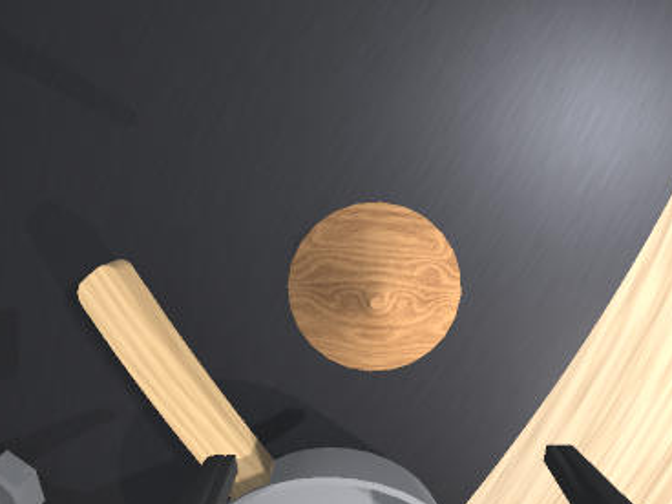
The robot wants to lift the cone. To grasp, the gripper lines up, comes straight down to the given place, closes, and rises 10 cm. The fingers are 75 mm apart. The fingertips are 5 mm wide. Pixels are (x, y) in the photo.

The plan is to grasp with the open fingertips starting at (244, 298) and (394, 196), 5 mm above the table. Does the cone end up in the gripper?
No
